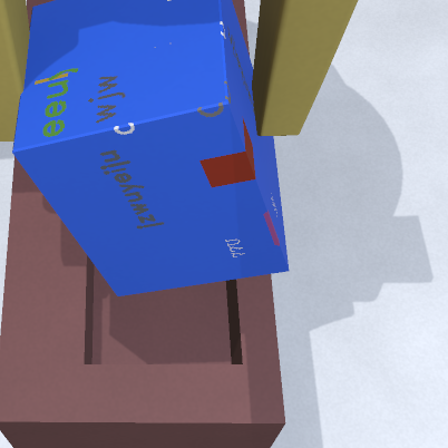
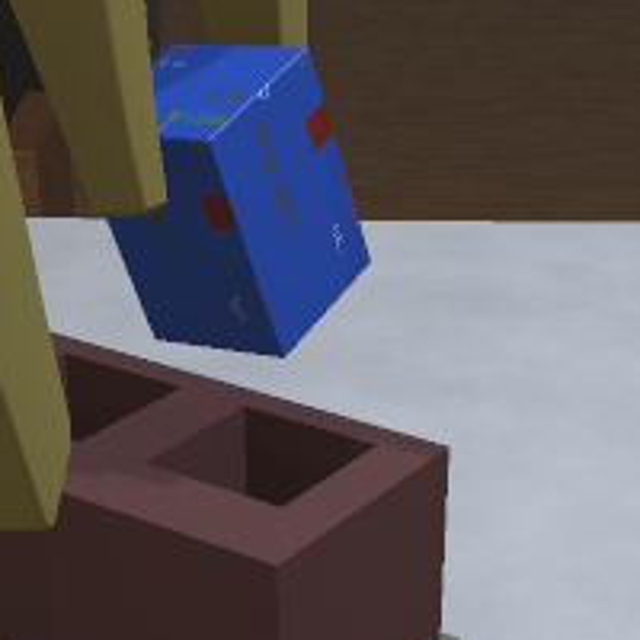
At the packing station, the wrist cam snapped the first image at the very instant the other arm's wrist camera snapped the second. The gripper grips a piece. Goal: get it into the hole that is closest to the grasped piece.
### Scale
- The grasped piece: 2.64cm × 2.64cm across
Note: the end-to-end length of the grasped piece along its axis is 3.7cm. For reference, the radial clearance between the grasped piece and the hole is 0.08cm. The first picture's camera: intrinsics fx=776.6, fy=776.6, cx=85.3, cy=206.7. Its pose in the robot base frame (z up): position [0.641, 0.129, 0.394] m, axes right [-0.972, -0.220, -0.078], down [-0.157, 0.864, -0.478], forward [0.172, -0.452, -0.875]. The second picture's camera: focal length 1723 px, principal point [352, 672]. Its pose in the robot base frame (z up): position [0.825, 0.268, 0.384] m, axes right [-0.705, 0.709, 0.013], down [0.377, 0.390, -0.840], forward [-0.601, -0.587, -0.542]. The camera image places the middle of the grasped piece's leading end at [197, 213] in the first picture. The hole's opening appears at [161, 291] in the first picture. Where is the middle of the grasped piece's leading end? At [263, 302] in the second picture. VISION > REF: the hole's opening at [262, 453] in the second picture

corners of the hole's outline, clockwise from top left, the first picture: [87, 225], [232, 223], [242, 364], [84, 364]
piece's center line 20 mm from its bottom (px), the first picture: [160, 135]
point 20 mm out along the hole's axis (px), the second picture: [260, 340]
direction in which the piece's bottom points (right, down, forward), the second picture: [0.26, 0.70, 0.67]
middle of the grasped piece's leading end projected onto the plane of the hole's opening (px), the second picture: [265, 436]
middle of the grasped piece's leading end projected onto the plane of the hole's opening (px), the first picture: [191, 273]
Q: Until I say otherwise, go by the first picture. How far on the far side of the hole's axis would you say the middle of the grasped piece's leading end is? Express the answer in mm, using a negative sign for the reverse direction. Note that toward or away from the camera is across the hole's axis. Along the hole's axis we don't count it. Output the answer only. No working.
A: 4
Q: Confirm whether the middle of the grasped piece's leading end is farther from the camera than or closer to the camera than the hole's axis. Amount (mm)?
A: 4 mm farther
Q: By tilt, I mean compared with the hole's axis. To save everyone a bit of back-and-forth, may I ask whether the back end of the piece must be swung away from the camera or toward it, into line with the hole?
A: Toward
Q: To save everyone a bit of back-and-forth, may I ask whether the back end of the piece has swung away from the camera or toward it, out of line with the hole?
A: Away
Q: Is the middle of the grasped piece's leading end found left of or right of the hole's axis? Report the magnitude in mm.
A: 5 mm right
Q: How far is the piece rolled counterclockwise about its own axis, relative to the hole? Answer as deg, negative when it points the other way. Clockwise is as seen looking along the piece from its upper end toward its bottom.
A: 0.0
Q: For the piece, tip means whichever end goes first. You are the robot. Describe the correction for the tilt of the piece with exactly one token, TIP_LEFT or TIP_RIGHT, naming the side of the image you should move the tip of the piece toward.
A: TIP_LEFT
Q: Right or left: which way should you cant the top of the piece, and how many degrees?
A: Right, 18.3 degrees
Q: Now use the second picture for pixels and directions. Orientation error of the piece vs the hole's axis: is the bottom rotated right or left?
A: right
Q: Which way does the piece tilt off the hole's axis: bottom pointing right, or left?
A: right
